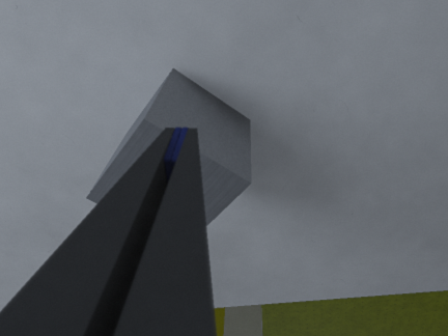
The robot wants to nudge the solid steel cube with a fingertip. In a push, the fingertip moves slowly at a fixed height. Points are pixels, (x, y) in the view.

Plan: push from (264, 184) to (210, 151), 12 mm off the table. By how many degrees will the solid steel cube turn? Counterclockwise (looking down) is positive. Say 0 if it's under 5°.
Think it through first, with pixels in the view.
In the view, it goes mostly left.
The center of mass is at (179, 153). Projected to the push's height, it's at (184, 136).
The push's line passes through the center of mass.
Pushing left, through the center of mass, slides it with almost no turn.
Answer: 0
